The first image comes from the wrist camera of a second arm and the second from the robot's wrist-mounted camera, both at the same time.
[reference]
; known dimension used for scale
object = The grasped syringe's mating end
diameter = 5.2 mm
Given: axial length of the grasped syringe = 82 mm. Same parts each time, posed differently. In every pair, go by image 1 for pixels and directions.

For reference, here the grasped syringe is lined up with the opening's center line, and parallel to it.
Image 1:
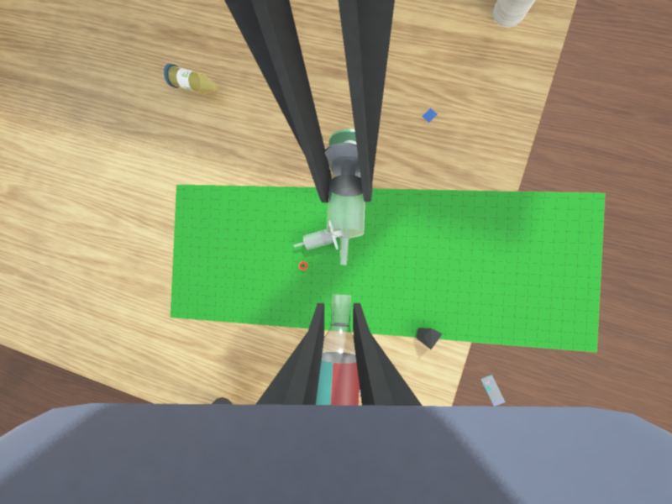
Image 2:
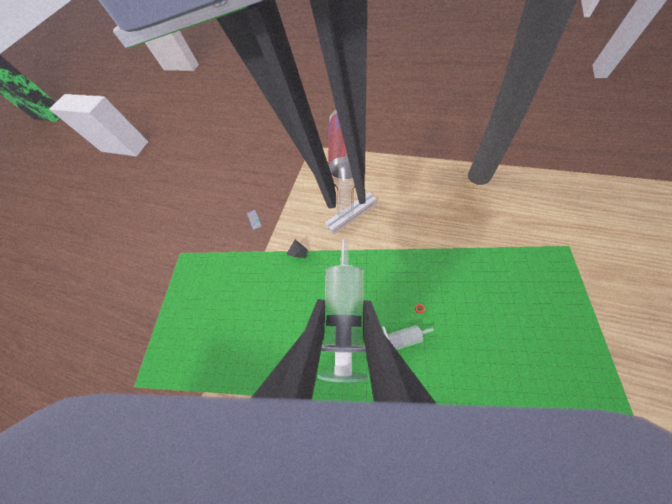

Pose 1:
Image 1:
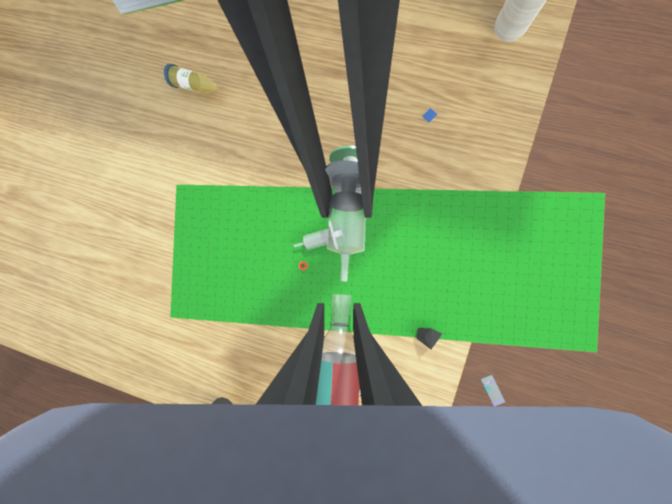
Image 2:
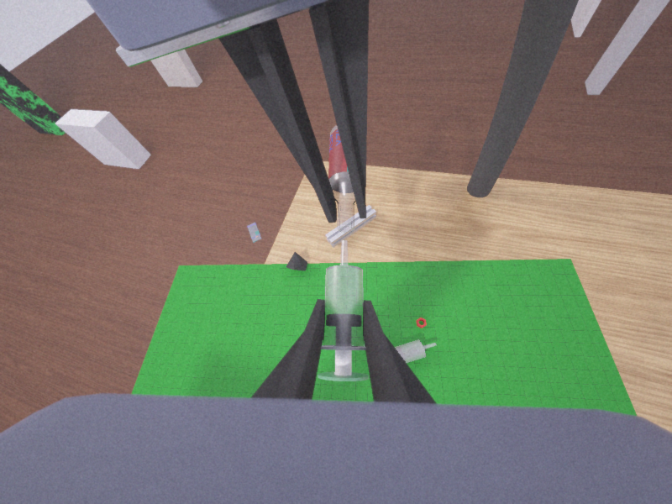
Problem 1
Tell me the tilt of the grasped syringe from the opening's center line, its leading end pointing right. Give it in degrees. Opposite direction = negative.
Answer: 0
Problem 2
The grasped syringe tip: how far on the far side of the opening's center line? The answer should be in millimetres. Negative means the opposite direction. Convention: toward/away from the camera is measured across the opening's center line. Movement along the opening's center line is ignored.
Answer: 1
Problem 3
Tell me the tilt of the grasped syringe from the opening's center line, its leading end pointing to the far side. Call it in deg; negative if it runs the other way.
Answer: 0
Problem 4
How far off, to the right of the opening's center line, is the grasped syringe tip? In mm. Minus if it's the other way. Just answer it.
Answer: 1
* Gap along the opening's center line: 8 mm

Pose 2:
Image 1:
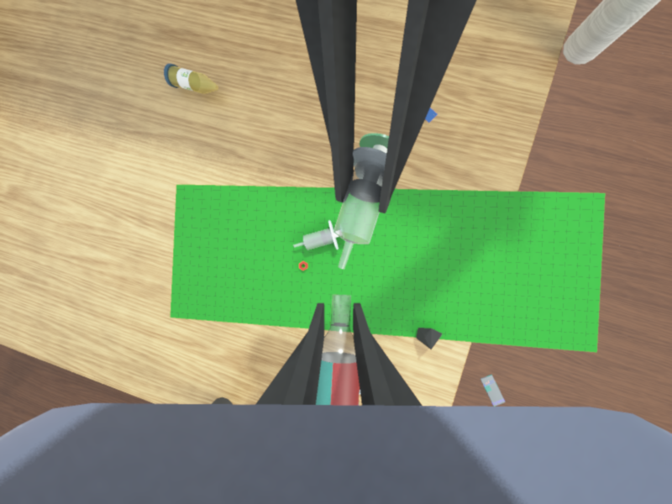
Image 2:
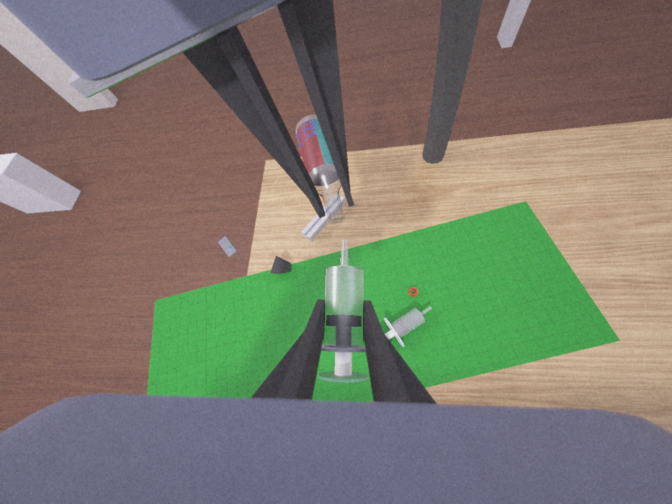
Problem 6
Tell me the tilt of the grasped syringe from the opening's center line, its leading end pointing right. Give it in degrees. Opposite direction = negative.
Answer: -15
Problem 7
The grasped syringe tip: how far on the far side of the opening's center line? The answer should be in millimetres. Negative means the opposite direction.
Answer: -1
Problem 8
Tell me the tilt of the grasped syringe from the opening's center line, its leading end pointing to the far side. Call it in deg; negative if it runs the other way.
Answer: 3
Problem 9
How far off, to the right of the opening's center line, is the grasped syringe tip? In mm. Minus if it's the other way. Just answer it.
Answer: -1
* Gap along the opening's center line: 16 mm

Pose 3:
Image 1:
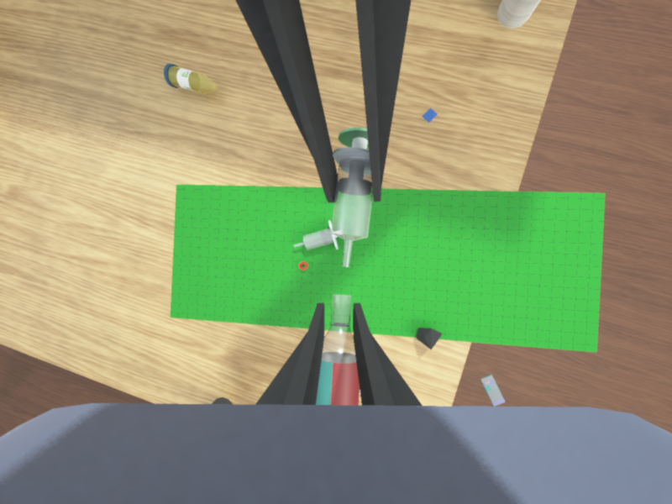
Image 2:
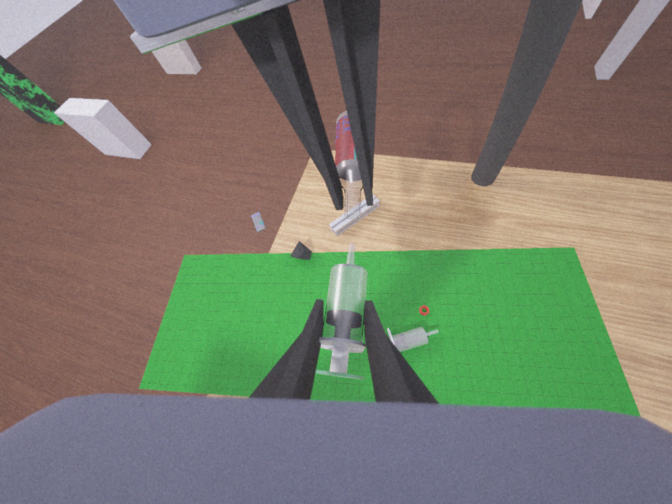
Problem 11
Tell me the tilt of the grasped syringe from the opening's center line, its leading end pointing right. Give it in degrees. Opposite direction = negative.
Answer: -4
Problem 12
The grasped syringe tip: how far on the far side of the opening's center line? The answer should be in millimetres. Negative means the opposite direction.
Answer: 6
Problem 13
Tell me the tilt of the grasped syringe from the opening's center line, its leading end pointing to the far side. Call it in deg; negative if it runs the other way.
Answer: 10
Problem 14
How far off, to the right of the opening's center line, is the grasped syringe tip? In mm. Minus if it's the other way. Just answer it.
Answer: 1
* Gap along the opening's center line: 18 mm

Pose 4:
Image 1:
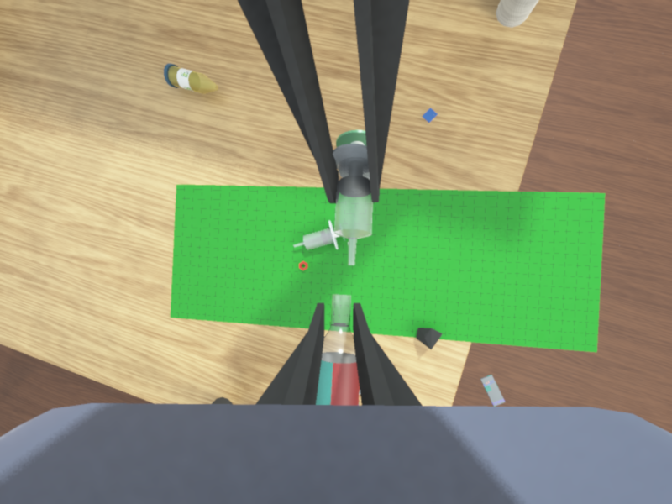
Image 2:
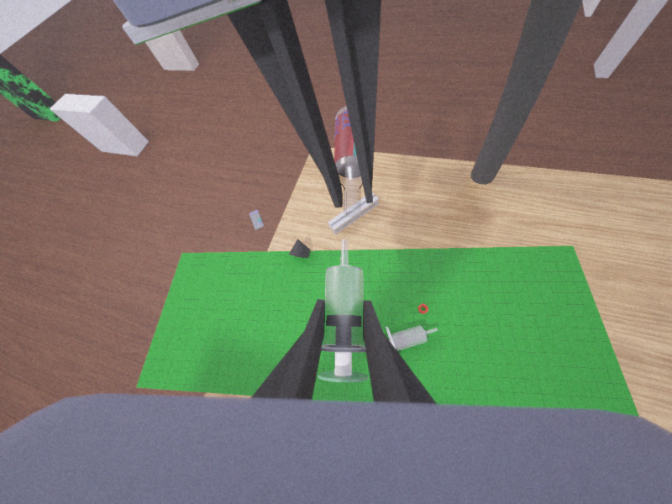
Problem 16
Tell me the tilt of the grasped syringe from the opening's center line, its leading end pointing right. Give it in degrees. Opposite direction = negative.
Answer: 0
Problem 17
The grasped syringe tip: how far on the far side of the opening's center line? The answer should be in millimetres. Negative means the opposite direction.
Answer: 0
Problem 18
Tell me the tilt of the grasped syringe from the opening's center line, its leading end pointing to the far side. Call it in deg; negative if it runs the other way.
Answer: 0
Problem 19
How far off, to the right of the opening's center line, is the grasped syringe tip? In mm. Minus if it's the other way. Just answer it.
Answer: 5
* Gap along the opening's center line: 18 mm
